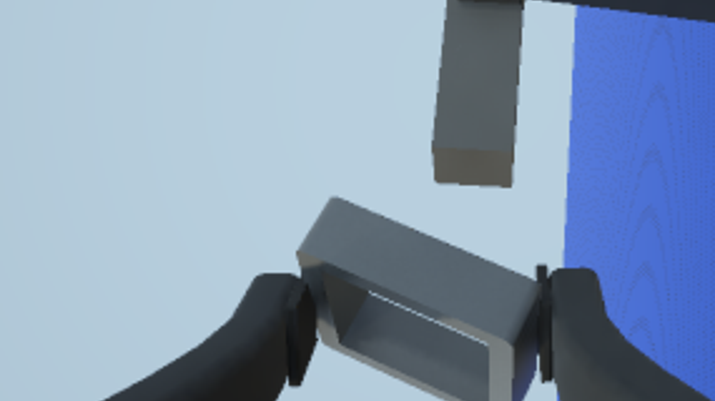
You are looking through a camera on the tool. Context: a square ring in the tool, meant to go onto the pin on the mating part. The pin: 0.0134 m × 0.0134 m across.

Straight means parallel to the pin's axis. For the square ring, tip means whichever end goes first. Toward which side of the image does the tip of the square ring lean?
Right

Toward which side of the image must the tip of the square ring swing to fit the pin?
Left

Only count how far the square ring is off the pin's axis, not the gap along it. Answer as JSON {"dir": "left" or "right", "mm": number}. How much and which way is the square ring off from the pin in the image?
{"dir": "left", "mm": 3.7}

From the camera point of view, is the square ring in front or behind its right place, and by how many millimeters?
In front, 15.8 mm

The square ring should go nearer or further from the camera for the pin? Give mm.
Further, 15.8 mm.

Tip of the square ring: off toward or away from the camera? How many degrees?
Away, 3°

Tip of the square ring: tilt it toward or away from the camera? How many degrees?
Toward, 3°
